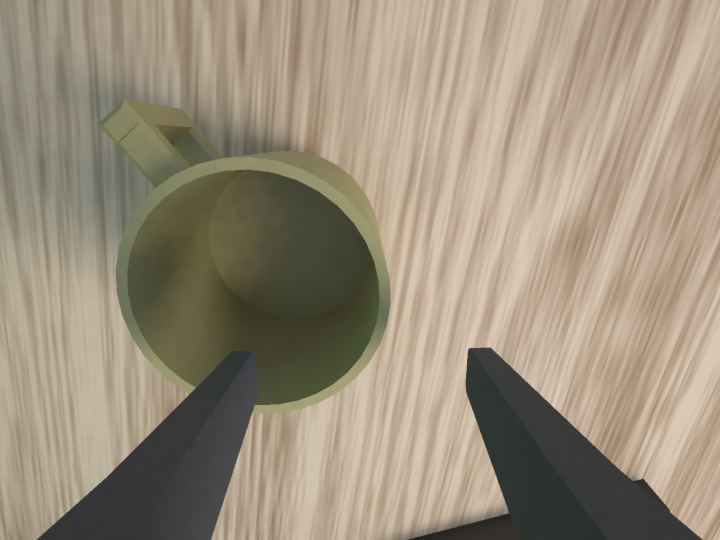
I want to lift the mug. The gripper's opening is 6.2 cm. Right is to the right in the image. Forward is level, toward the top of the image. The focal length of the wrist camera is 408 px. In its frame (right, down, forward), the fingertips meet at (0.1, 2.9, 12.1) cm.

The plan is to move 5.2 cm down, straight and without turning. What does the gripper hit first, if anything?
Nothing
